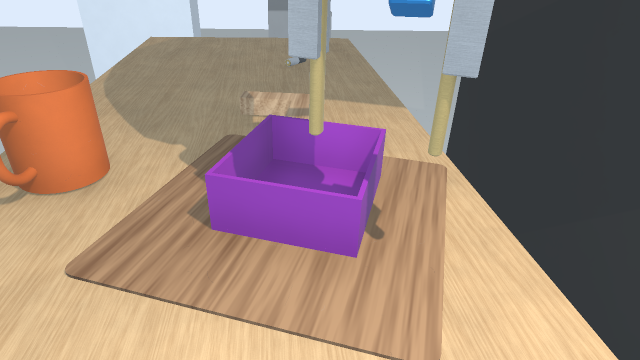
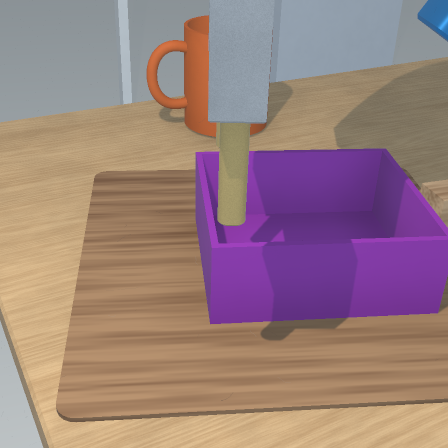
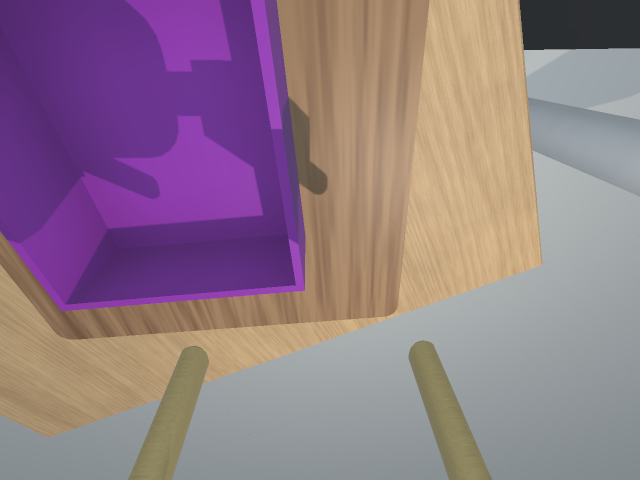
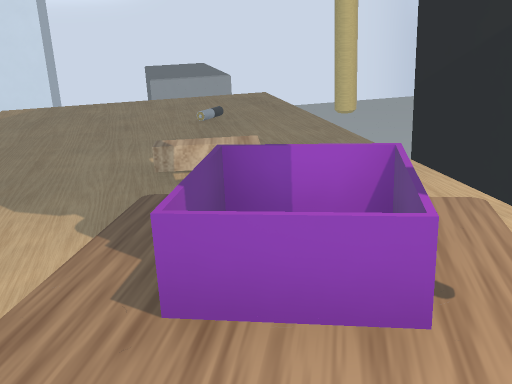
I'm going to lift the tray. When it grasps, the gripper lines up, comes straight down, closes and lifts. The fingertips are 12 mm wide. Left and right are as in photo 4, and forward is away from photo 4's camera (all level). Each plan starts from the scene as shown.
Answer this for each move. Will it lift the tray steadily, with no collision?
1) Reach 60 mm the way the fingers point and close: Yes.
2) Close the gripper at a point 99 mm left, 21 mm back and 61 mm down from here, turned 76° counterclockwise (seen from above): No.
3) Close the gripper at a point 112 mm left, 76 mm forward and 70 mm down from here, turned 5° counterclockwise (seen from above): Yes.
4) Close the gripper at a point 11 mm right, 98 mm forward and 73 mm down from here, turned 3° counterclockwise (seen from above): Yes.
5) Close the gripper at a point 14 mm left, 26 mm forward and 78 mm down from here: Yes.
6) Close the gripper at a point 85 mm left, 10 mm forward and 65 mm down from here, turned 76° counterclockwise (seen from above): No.
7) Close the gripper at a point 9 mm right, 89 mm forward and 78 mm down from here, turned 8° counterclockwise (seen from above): Yes.
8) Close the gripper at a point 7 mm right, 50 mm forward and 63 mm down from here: Yes.
